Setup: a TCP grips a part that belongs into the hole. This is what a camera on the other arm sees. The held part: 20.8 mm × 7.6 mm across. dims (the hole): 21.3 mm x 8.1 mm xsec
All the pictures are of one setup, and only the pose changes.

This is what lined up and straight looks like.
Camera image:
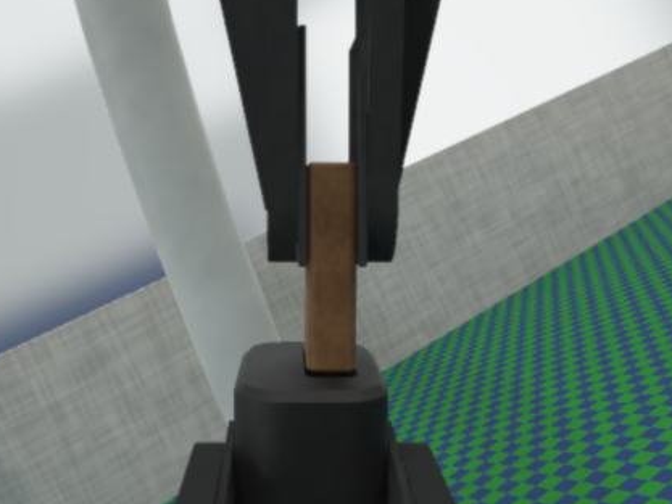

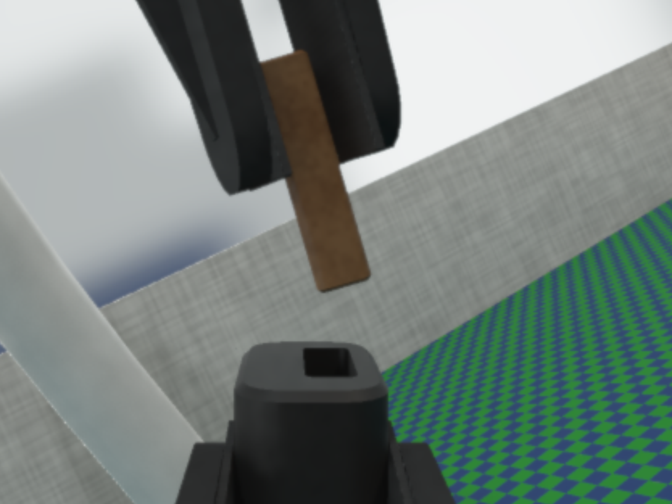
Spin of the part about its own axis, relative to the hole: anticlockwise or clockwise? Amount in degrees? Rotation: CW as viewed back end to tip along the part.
0°
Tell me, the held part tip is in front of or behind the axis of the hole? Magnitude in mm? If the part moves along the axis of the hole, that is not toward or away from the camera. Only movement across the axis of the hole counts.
14 mm in front
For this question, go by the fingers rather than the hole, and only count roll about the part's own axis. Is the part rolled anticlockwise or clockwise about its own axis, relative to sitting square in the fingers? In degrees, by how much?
17° clockwise
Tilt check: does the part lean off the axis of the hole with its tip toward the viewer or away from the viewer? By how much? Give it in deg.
0°
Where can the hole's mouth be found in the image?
(328,361)
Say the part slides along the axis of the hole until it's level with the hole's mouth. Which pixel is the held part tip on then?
(341,382)
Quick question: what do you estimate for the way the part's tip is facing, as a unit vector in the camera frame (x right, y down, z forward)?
[0.28, 0.96, 0.03]

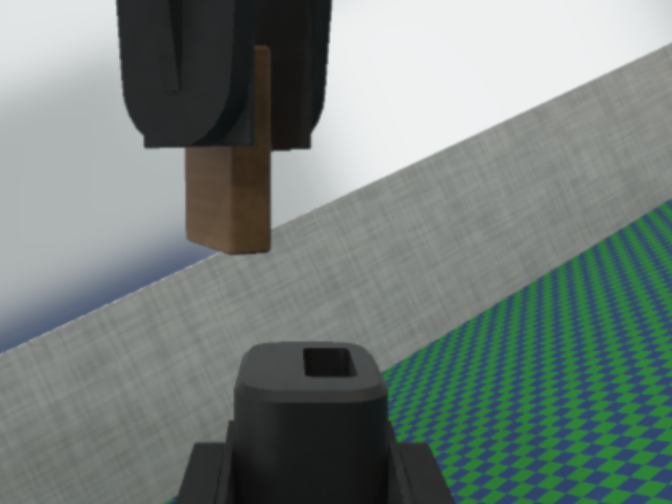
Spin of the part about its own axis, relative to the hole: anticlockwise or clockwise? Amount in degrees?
27° anticlockwise
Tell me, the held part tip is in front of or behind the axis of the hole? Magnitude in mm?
3 mm behind
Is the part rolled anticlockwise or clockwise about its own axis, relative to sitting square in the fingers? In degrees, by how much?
30° clockwise
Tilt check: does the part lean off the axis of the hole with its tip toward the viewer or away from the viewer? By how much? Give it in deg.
3° away
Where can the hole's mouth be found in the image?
(328,361)
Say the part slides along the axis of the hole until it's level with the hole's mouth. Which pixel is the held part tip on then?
(226,358)
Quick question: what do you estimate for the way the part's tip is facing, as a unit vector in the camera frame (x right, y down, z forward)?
[0.00, 0.99, 0.11]
